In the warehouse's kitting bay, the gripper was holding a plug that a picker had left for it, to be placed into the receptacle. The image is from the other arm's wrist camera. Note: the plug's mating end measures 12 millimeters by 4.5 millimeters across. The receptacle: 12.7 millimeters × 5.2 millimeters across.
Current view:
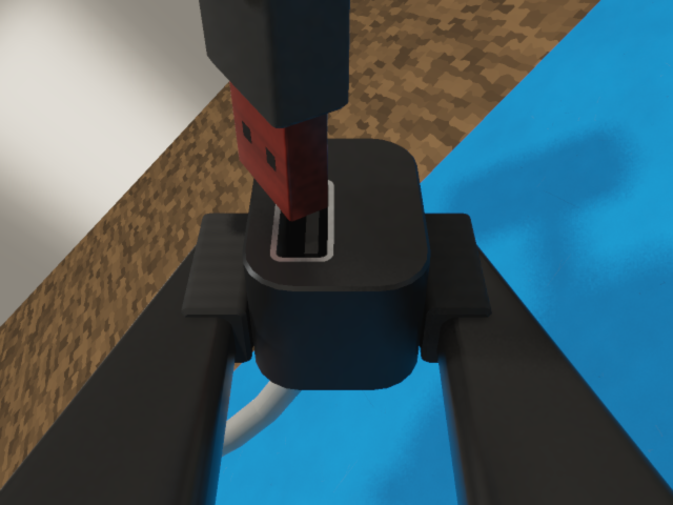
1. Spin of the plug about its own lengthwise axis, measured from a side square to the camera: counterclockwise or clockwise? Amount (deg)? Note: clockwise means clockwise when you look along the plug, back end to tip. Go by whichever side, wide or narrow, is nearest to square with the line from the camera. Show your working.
Across its tip, its midline runs from (263, 190) to (301, 176)
Square to the camera, that would run from (260, 185) to (303, 182)
So it's rolled about 25° counterclockwise
So: 25 degrees counterclockwise
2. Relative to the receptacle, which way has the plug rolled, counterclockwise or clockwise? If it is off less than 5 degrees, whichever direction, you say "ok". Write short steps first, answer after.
Across its tip, its midline runs from (263, 190) to (301, 176)
Matched to the receptacle, that would run from (261, 183) to (303, 183)
So it's rolled about 31° counterclockwise
So: Counterclockwise
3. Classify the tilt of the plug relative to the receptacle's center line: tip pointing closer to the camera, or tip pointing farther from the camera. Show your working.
Tip at (282, 183)
10 mm back along its center line: (276, 101)
If it were straight, that would be at (276, 98)
The difference has a component of 2.4 px closer to the camera
At about 5.26 px/mm, that's 2.4 / 5.26 = 0.5 mm
Its back end leans asin(0.5 / 10) = 3° that way, so its tip points farther from the camera
So: Farther
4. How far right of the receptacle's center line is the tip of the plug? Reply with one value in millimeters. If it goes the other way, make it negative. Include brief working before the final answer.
Tip at (282, 183), receptacle at (303, 217)
Gap along the axis ≈ 3.5 mm
Pushed straight in, it lands at (284, 209)
Its miss has a component of 19.3 px left
Scale that way ≈ 9.28 px/mm
Offset = 19.3 / 9.28 = 2.1 mm
So: -2.1
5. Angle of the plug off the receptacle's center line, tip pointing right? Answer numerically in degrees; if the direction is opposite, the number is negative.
0
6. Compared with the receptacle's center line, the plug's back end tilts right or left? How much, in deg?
0 degrees
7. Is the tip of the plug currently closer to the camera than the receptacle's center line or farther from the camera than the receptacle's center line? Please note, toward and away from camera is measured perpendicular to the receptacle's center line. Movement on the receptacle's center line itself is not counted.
Farther
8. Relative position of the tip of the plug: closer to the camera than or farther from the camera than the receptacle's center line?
Farther
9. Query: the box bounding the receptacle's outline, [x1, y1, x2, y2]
[275, 182, 328, 257]
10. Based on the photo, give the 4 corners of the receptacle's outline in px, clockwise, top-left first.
(283, 182), (328, 182), (327, 257), (275, 257)
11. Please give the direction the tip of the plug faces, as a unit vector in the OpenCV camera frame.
[0.00, 0.71, 0.70]
